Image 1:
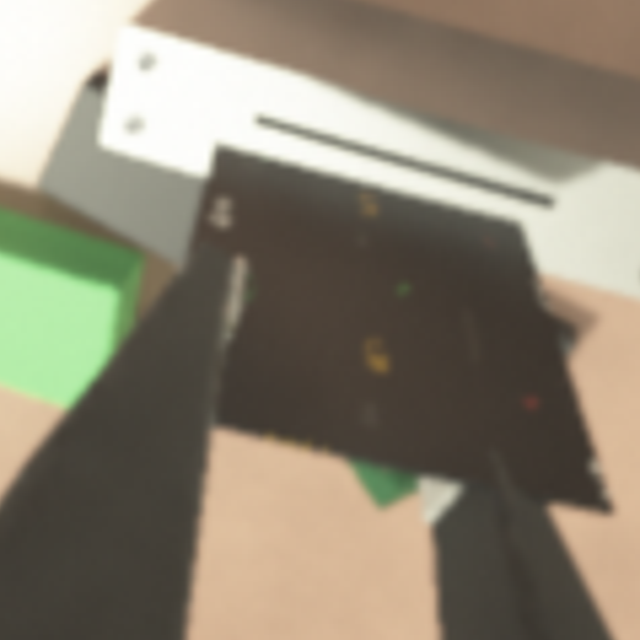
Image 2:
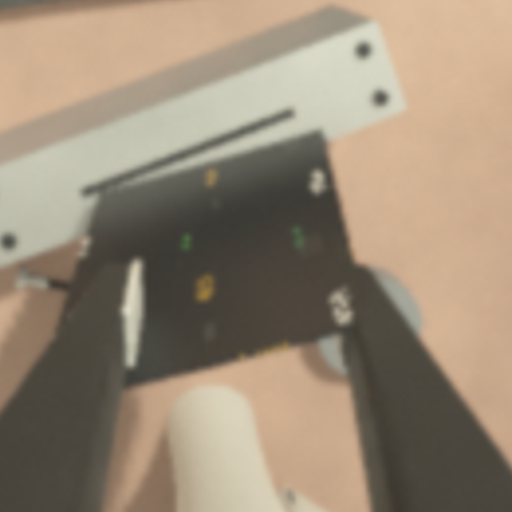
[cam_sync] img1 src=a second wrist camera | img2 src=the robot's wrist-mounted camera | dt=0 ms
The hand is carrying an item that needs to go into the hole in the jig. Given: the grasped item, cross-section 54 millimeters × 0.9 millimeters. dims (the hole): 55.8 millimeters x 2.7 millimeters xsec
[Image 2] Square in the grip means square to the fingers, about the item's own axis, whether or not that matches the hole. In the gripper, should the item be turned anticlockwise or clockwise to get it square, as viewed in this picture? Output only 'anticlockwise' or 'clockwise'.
clockwise

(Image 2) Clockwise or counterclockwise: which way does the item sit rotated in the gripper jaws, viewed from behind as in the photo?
Counterclockwise

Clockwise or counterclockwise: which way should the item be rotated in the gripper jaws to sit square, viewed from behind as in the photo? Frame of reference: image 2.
Clockwise

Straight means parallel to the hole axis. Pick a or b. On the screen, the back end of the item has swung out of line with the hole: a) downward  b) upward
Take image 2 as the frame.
a

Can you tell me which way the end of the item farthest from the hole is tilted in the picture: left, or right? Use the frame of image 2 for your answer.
Left

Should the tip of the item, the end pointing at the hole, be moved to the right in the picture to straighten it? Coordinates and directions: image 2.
No

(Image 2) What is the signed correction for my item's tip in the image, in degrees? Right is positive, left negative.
-7°

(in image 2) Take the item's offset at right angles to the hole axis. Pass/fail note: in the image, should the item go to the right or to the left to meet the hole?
To the left

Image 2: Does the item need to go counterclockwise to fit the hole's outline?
Yes

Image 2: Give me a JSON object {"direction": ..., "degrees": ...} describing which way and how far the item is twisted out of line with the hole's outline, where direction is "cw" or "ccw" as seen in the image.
{"direction": "cw", "degrees": 2}

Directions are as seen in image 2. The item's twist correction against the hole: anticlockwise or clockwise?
The twist correction is anticlockwise.
